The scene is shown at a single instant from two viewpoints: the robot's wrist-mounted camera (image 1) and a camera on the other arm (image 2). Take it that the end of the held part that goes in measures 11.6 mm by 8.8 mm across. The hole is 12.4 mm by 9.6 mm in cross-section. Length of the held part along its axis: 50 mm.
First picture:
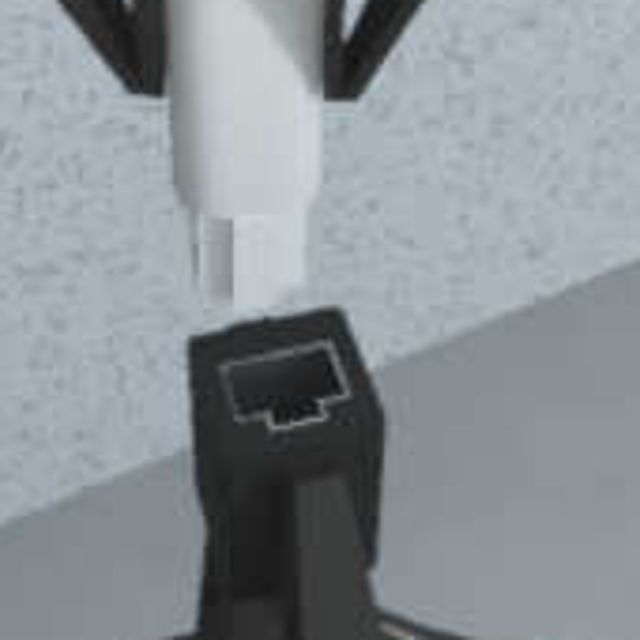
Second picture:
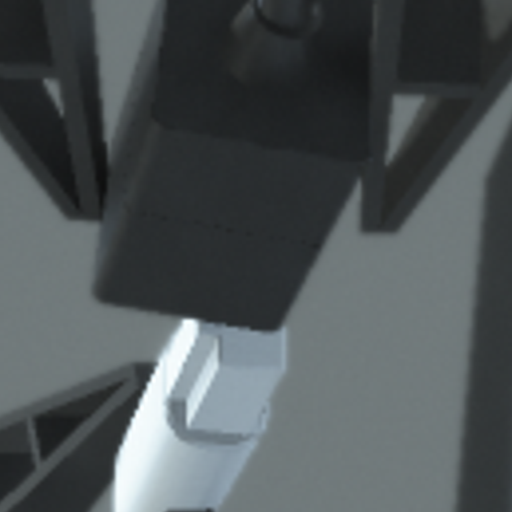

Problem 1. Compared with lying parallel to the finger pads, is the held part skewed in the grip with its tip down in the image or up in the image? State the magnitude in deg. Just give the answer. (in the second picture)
Down, 1 degree

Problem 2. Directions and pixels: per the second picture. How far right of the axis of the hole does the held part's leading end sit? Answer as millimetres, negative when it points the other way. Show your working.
Tip at (251, 317), hole at (194, 234)
Gap along the axis ≈ 10.0 mm
Pushed straight in, it lands at (276, 267)
Its miss has a component of 88.5 px right
Scale that way ≈ 10.44 px/mm
Offset = 88.5 / 10.44 = 8.5 mm
=> 8.5

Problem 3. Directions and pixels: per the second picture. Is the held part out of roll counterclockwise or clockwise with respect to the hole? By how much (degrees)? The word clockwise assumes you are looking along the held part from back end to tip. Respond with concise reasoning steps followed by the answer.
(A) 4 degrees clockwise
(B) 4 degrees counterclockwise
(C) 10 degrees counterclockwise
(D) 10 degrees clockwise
Across its tip, its midline runs from (208, 312) to (293, 322)
Matched to the hole, that would run from (208, 309) to (293, 324)
So it's rolled about 4° clockwise
=> A
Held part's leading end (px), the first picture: (247, 272)
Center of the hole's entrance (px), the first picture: (284, 381)
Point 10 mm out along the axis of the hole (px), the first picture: (284, 324)
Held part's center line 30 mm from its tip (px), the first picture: (245, 74)
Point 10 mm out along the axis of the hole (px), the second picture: (172, 286)
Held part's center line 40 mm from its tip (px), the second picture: (168, 478)
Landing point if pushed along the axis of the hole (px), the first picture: (248, 329)

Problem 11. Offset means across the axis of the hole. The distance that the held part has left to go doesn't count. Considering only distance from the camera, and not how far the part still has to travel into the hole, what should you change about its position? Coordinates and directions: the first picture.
Move it closer to the camera

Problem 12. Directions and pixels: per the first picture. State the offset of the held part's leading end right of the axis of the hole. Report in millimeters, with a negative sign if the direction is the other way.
-4.0

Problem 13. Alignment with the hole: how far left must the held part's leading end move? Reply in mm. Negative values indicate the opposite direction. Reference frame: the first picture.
-4.0
